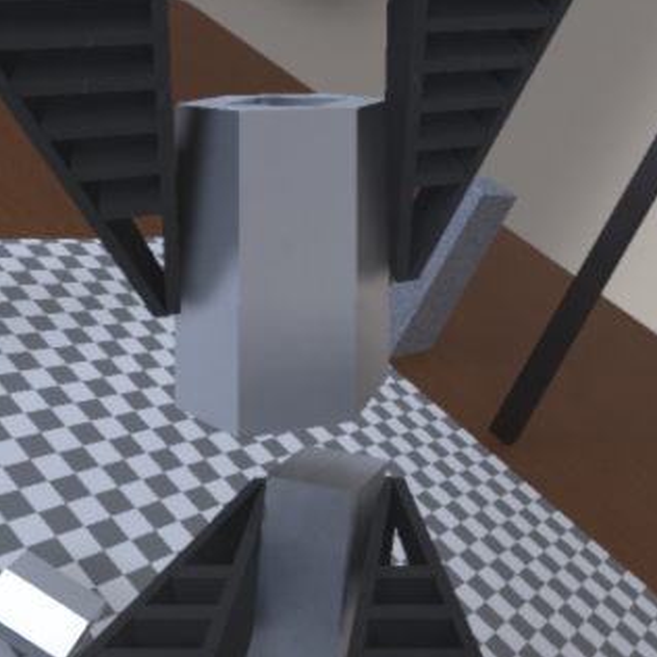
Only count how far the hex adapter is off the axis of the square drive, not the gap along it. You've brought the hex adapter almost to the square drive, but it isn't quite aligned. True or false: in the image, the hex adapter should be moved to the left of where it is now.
False

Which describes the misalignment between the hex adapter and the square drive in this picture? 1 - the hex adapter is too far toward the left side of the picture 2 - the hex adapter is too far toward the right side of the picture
1

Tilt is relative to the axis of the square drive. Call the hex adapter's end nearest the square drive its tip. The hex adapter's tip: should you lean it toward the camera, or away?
toward

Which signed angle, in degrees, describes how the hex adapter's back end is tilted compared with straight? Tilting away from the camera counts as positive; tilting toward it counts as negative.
-6°

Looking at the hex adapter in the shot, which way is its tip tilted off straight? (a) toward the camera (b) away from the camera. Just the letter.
b

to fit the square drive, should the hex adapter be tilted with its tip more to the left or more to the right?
left

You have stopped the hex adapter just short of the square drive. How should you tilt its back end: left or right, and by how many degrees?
Right, 6°

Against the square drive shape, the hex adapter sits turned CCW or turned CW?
CCW

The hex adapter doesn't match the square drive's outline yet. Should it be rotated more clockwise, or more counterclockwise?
It should be rotated more clockwise.

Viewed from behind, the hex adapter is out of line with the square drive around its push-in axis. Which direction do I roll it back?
Clockwise
